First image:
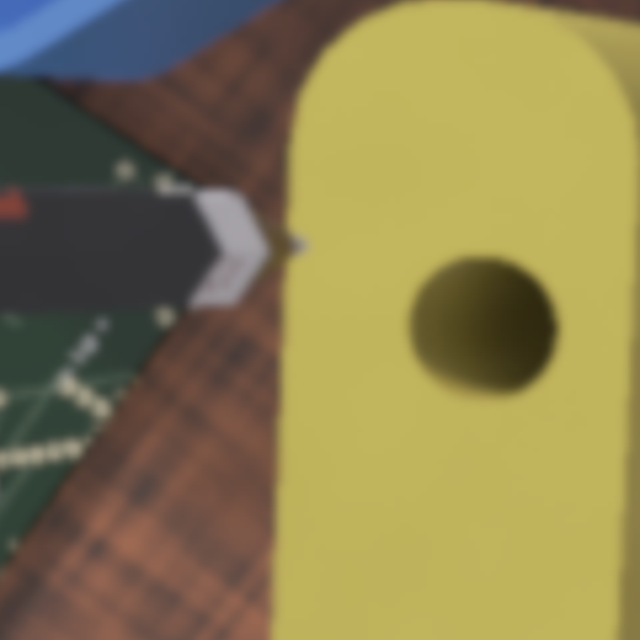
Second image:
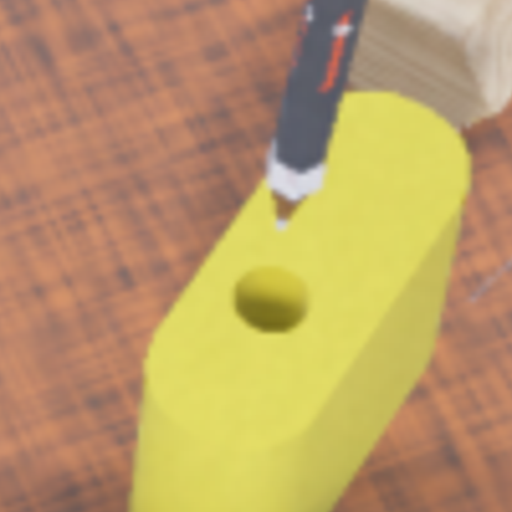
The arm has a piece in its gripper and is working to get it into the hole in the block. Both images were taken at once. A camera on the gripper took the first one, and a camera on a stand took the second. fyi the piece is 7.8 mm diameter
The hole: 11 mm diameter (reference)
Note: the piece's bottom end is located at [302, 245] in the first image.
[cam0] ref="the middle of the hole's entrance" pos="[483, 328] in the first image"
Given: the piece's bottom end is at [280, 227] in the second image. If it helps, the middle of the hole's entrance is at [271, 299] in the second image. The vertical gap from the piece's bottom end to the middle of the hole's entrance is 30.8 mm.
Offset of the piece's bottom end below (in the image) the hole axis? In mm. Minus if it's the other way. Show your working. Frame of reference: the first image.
Leading end at [302, 245], hole at [483, 328]
Gap along the axis ≈ 30.8 mm
Pushed straight in, it lands at [453, 236]
Its miss has a component of 93.8 px toward the top of the picture
Scale that way ≈ 13.41 px/mm
Offset = 93.8 / 13.41 = 7.0 mm
Answer: -7.0
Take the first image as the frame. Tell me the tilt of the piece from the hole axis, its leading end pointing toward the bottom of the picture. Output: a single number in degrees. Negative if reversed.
1
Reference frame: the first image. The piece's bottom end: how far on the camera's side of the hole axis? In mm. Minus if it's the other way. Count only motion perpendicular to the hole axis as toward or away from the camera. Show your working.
The first image: leading end at [302, 245], hole at [483, 328]
The second image: leading end at [280, 227], hole at [271, 299]
Let g be the gap along the axis, d the offset away from the first image's camera, and s the offset downward in the first image
s ≈ -7.0 mm
In the first image it looks 10.1 mm out along the axis: 0.3 g + 0.95 d + 0.04 s = 10.1
In the second image it looks 9.8 mm out along the axis: 0.52 g - 0.19 d + 0.83 s = 9.8
Solving: g = 30.5 mm, d = 1.3 mm
Answer: -1.3
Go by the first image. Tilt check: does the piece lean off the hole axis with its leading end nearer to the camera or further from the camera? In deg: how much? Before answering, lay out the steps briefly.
Leading end at [302, 245]
30 mm back along its center line: [82, 248]
If it were straight, that would be at [110, 255]
The difference has a component of 27.7 px further from the camera
At about 18.09 px/mm, that's 27.7 / 18.09 = 1.5 mm
Its back end leans asin(1.5 / 30) = 3° that way, so its leading end points nearer to the camera
Answer: nearer, 3°
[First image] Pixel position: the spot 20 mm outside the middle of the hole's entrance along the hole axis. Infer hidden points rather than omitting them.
[393, 340]
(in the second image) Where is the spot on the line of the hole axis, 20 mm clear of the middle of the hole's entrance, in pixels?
[282, 224]
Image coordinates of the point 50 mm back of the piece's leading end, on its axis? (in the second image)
[329, 31]
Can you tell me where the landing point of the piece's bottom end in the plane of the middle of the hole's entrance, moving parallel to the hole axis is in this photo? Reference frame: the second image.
[262, 343]
